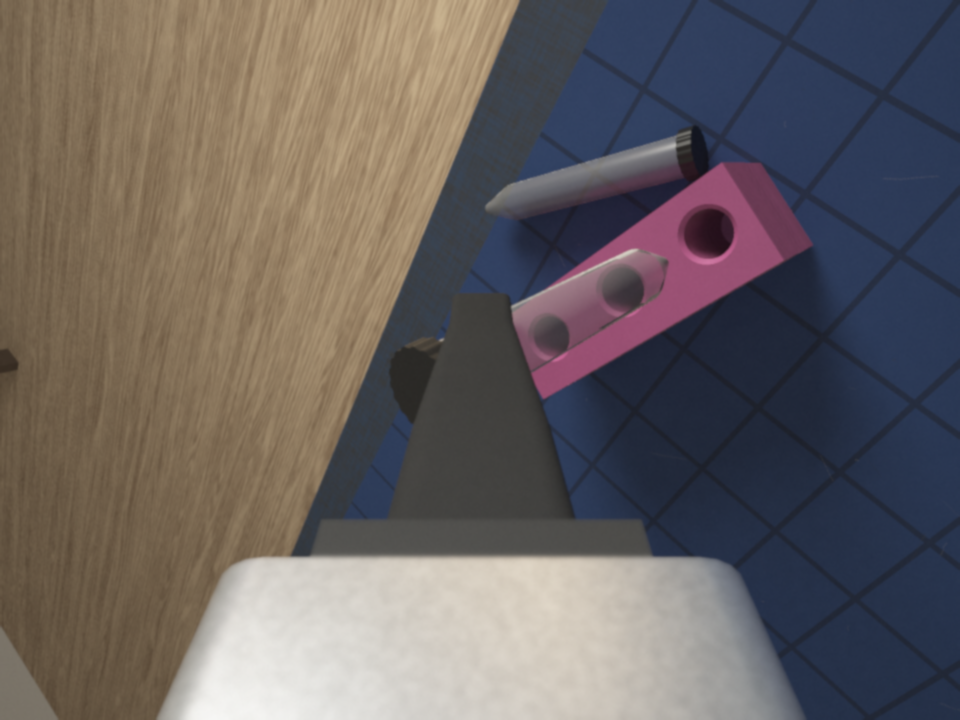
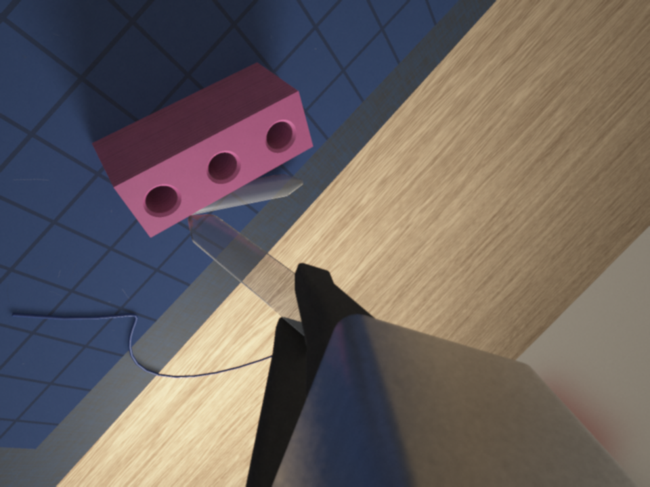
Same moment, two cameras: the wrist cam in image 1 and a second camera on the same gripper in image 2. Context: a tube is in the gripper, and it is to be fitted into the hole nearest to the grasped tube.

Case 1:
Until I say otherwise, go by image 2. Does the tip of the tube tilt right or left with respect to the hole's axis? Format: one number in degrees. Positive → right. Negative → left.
-11
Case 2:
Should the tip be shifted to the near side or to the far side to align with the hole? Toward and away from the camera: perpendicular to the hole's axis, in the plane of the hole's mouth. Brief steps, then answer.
Image 2: tip at (191, 218), hole at (162, 201)
Image 1: tip at (662, 263), hole at (707, 234)
Let g be the gap along the axis, d the offset away from image 2's camera, and s the offset to the right in image 2
s ≈ 7.9 mm
In image 2 it looks 14.6 mm out along the axis: 0.57 g + 0.82 d - 0.02 s = 14.6
In image 1 it looks 5.4 mm across the axis (down is positive): -0.94 d + 0.33 s = 5.4
Solving: g = 30.2 mm, d = -3.0 mm
Answer: Far side
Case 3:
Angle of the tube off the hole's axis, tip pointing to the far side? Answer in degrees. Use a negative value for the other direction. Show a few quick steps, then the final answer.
Tip at (191, 218)
50 mm back along its center line: (245, 261)
If it were straight, that would be at (230, 276)
The difference has a component of 3.8 px to the near side
At about 1.53 px/mm, that's 3.8 / 1.53 = 2.5 mm
Its tail end leans asin(2.5 / 50) = 3° that way, so its tip points to the far side
Answer: 3
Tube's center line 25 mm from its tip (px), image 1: (623, 284)
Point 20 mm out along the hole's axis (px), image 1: (688, 239)
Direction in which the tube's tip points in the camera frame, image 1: [0.66, -0.36, 0.66]
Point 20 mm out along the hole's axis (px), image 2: (174, 219)
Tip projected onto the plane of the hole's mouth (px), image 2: (172, 190)
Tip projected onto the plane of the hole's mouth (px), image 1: (692, 253)
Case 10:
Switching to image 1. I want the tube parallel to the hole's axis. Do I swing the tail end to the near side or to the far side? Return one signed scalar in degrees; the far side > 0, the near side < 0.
-10
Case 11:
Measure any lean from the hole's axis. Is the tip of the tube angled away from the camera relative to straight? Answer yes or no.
no
